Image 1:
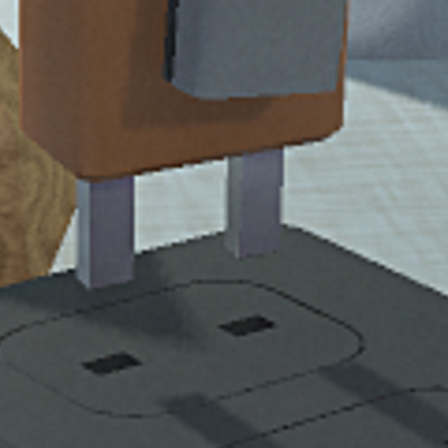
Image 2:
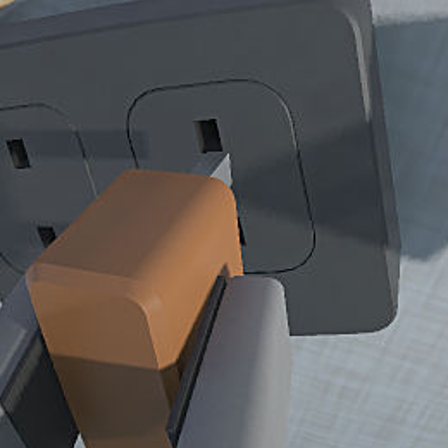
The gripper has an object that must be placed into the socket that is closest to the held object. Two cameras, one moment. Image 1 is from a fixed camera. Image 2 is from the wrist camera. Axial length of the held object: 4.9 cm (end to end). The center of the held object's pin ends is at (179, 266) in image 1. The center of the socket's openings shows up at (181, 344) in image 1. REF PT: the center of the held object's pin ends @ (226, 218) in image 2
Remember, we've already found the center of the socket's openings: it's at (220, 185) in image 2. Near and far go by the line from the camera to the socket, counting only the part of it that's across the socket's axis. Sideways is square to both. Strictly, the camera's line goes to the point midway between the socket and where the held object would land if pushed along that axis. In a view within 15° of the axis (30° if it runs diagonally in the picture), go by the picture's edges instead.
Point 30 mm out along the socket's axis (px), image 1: (180, 129)
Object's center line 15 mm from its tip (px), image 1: (182, 162)
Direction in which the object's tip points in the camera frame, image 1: [-0.07, 0.90, 0.43]
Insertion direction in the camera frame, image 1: [-0.03, 0.93, 0.36]
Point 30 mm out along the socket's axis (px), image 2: (173, 271)
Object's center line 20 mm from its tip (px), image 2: (187, 277)
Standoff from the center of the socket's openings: 0.009 m
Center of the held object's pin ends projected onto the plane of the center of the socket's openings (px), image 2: (238, 194)
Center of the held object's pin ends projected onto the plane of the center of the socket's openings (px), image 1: (179, 332)
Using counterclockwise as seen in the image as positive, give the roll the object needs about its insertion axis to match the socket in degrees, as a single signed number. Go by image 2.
7.5
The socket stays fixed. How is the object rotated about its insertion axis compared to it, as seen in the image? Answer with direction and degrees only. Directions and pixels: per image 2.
clockwise 7.5 degrees
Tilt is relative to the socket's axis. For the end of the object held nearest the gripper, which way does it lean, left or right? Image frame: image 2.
left
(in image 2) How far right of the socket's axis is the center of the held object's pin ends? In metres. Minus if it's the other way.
0.004
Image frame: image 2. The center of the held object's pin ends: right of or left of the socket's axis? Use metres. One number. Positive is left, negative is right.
-0.004
